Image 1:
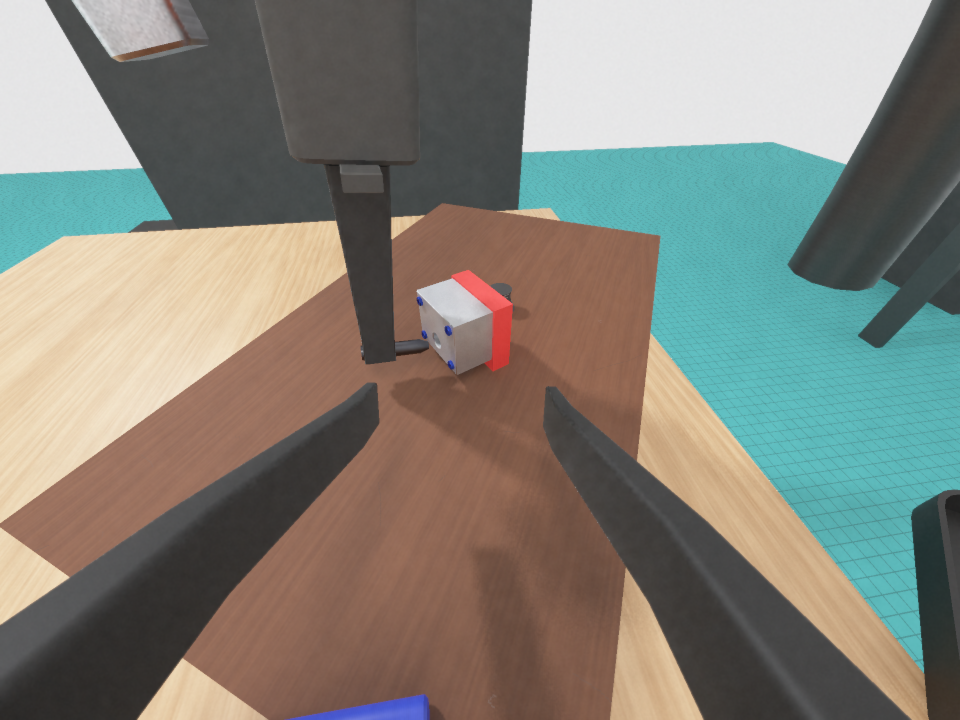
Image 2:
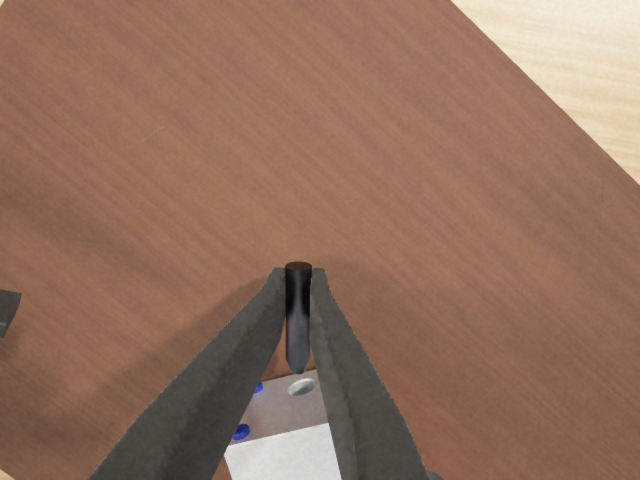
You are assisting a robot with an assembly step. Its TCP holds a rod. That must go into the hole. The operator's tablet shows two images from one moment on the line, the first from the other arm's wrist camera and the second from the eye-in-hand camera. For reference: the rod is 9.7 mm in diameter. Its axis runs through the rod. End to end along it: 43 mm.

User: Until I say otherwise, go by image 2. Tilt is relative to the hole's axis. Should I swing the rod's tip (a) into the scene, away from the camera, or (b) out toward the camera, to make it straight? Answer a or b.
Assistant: b
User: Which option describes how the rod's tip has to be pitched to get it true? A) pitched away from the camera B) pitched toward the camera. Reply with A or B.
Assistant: B
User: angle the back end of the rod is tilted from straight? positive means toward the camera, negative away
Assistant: +9°
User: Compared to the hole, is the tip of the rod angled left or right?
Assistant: Left.
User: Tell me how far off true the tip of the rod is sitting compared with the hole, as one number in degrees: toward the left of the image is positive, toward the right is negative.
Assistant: 15°
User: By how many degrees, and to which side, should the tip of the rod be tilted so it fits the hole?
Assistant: 15° to the right
